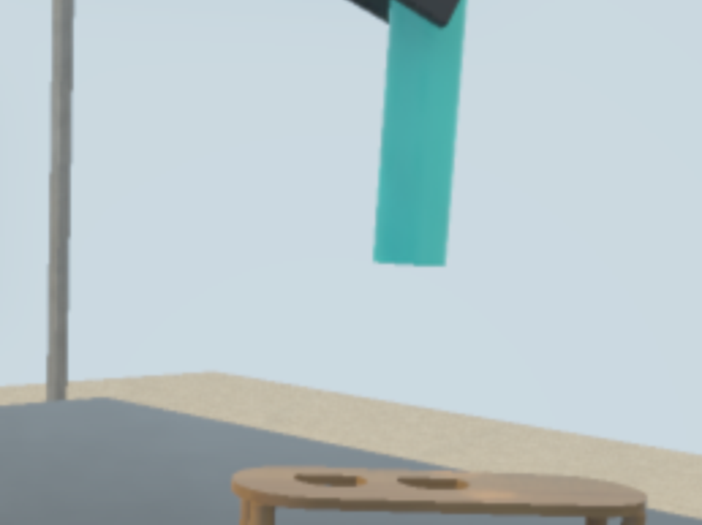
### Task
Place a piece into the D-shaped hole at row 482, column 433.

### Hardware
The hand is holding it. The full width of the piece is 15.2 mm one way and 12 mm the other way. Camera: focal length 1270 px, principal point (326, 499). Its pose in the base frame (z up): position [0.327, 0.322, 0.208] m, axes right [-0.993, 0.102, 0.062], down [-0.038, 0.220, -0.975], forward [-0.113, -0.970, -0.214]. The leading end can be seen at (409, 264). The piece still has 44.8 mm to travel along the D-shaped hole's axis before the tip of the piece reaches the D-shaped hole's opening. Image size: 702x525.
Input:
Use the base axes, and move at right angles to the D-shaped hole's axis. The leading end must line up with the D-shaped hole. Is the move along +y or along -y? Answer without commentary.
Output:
+y

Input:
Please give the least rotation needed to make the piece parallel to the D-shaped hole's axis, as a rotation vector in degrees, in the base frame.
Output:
[0, 0, 0]

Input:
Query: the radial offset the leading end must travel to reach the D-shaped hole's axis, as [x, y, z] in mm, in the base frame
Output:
[-8.1, 3.3, 0.0]

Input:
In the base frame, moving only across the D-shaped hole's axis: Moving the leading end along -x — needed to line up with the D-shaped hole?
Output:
Yes

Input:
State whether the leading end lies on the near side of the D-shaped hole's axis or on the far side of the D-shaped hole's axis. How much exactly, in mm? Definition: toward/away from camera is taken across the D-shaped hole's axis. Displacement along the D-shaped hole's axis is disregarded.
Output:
Can't tell exactly from this view: probably between 0.0 mm and 13.0 mm to the far side. A closer look or another angle would help.

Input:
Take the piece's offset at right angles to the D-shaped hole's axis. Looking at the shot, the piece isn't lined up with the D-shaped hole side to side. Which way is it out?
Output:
Left

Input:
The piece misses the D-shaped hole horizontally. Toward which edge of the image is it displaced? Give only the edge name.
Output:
left

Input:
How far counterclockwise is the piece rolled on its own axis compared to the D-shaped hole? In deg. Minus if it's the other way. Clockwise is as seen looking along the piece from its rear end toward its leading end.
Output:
6

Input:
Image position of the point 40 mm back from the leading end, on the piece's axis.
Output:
(424, 60)

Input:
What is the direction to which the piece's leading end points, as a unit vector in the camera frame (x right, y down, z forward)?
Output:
[-0.06, 0.97, 0.21]

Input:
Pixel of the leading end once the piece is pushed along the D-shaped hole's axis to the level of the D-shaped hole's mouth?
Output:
(393, 477)
